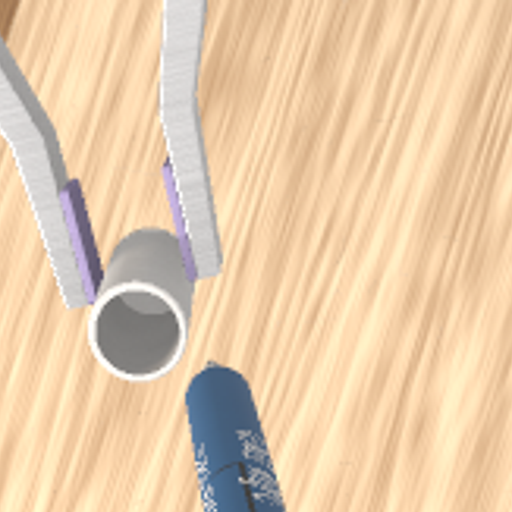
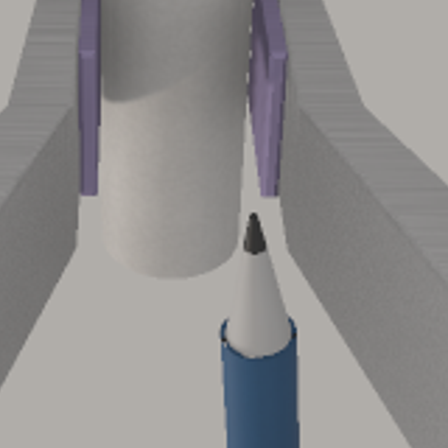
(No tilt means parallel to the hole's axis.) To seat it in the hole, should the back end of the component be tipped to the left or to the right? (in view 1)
left
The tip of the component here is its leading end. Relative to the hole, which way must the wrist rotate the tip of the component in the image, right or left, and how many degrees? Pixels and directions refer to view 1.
Right, 5 degrees
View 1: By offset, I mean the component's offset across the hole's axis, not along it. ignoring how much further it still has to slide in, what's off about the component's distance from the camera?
it's too far
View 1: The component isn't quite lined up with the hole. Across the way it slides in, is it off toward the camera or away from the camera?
away
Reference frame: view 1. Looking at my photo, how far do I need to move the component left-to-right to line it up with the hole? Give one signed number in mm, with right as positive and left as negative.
-13 mm
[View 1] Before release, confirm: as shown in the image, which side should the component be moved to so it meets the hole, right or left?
Left
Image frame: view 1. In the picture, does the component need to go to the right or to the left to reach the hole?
It needs to go to the left.
